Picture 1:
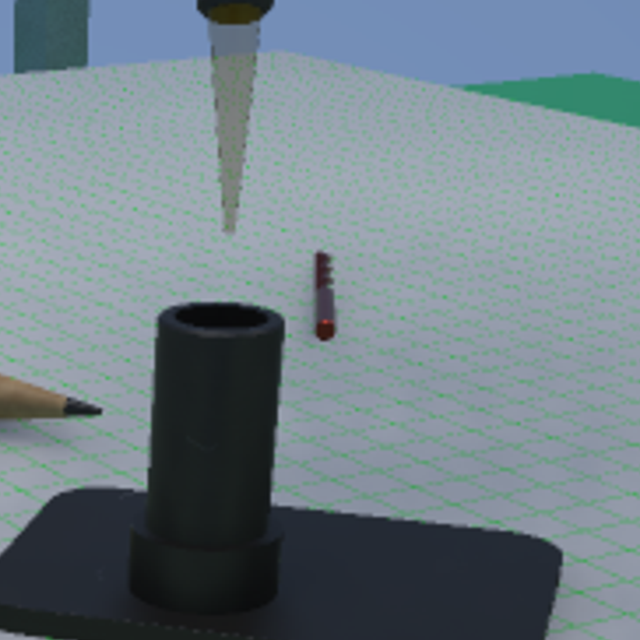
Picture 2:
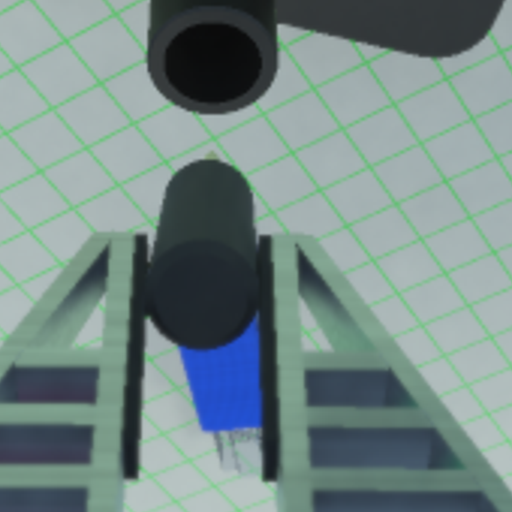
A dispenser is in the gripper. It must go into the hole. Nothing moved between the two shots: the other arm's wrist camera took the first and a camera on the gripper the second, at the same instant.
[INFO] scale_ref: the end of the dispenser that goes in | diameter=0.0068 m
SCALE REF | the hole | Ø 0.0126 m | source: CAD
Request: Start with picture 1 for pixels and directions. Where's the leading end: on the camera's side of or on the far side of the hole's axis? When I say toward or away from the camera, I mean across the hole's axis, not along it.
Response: Camera's side

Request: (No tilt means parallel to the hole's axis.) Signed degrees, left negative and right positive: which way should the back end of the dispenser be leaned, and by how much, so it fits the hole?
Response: +2.5°

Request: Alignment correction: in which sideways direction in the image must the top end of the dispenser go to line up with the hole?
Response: Right

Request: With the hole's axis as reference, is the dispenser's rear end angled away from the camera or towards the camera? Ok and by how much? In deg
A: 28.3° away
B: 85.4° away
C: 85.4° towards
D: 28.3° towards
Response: A

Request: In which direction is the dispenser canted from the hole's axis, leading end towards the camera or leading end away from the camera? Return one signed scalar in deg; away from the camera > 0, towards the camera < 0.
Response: -28.3

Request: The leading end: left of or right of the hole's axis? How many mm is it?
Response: 0 mm
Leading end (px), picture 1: (229, 232)
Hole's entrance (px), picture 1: (221, 316)
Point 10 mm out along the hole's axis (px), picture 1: (226, 240)
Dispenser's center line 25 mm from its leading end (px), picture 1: (234, 36)
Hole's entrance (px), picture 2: (212, 63)
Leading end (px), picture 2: (211, 156)
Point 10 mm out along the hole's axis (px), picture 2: (212, 110)
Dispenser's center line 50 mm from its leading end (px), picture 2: (204, 249)
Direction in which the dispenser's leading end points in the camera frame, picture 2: [0.01, -0.26, 0.97]
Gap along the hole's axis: 12 mm
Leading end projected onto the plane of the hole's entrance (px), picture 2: (212, 98)
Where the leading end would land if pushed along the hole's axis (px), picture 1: (223, 327)
